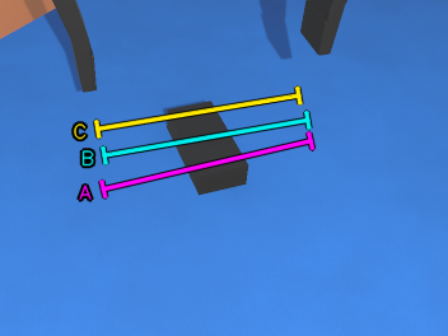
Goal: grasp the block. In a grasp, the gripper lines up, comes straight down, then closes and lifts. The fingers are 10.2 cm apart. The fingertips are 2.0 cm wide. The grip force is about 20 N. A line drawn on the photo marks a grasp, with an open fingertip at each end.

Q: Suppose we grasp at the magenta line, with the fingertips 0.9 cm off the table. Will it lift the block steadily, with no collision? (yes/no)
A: yes
